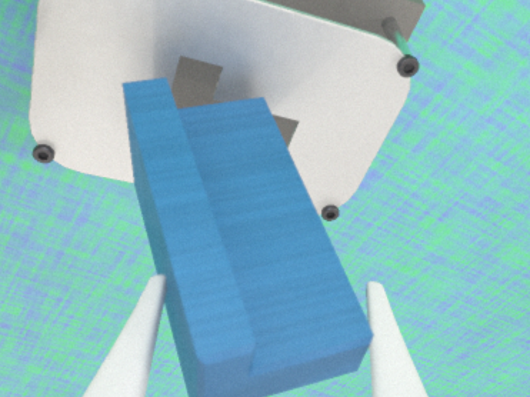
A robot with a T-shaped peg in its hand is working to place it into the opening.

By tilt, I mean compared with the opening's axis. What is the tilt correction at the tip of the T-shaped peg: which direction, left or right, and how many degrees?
Right, 15°
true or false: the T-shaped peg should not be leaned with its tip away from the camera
false
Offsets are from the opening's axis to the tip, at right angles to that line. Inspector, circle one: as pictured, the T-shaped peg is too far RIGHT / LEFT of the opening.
Left
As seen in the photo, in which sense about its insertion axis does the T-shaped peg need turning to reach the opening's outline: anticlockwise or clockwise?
clockwise
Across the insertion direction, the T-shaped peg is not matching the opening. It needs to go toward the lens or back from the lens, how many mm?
Back from the lens, 7.8 mm.
